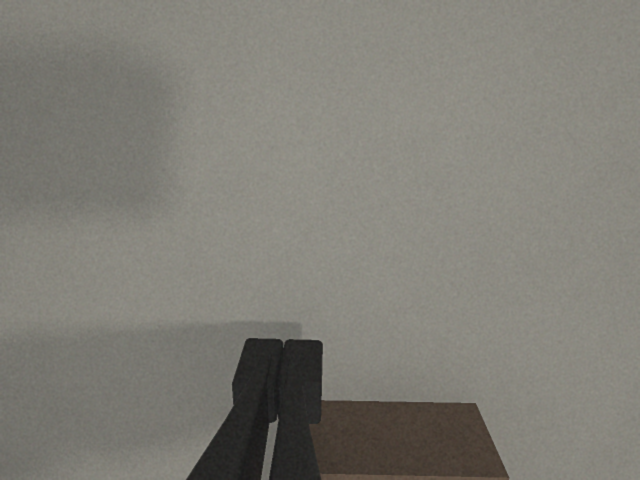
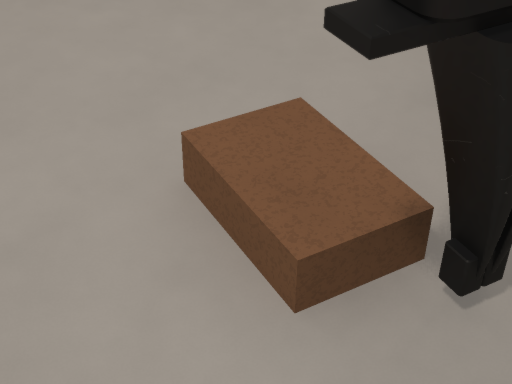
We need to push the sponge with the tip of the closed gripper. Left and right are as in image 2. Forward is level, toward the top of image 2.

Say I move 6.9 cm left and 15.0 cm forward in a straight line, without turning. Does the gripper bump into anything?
Yes
